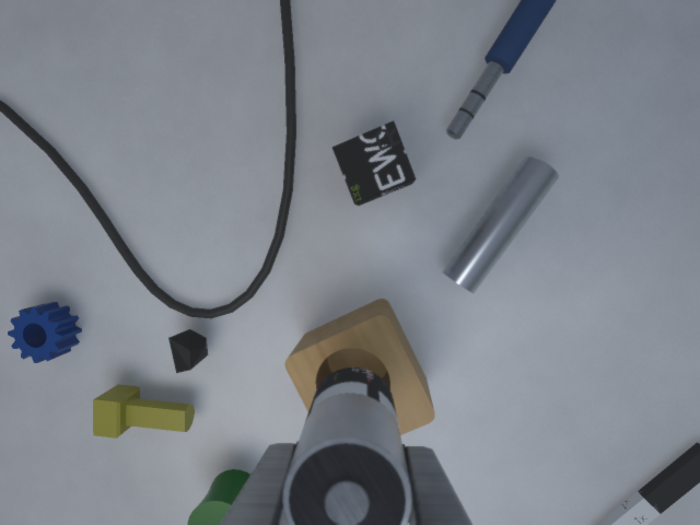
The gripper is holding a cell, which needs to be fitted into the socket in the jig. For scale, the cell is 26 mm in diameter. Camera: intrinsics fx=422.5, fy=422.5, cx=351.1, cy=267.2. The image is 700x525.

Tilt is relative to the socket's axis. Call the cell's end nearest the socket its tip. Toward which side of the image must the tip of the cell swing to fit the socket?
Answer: Right
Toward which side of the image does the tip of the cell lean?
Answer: Left
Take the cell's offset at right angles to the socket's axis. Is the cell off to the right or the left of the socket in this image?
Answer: The right
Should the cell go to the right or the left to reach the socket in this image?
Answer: The left
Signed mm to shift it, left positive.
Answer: 1.6 mm
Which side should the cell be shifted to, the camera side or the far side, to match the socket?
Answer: The camera side, 1.0 mm.
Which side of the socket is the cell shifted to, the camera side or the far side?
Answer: The far side, 1.0 mm.
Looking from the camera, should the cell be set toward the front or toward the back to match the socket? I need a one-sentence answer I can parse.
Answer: It should be set toward the front.
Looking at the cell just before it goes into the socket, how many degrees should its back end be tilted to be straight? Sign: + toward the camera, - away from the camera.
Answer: -5°
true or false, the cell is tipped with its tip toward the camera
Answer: false
